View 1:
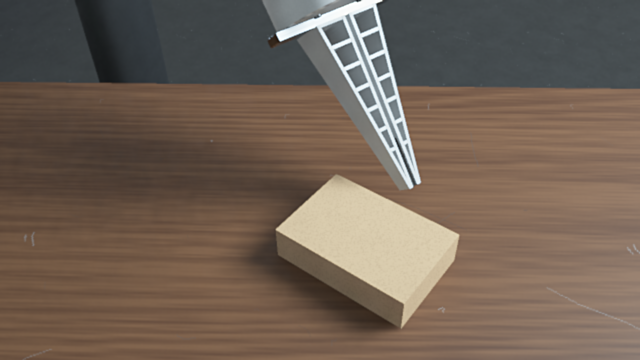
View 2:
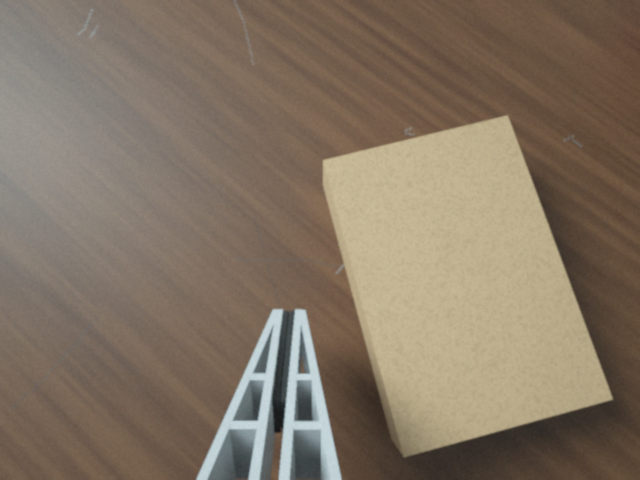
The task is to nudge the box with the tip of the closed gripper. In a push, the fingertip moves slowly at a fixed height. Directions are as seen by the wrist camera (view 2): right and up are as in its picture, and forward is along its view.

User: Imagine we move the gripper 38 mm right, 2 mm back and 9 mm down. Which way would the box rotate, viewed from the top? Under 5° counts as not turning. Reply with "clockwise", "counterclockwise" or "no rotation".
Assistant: counterclockwise

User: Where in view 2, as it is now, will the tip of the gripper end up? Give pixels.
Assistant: [415, 355]

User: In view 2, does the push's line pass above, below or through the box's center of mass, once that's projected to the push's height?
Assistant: Below it

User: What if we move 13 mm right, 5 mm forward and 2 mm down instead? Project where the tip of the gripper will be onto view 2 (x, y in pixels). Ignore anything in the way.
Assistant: [330, 327]

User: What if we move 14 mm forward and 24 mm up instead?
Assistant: [292, 245]
